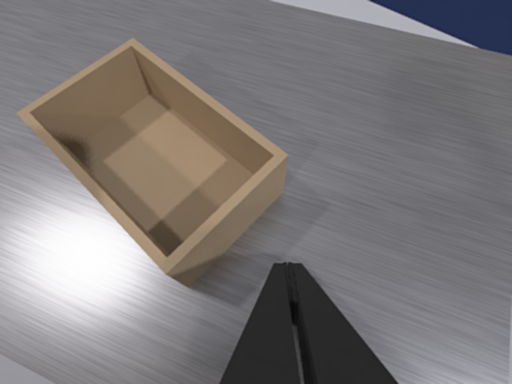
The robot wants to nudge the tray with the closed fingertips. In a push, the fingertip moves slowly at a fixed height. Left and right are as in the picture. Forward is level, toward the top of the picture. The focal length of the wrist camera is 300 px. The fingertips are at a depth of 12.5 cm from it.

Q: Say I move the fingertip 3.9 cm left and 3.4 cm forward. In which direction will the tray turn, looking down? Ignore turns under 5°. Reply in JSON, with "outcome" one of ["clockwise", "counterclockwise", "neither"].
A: {"outcome": "neither"}
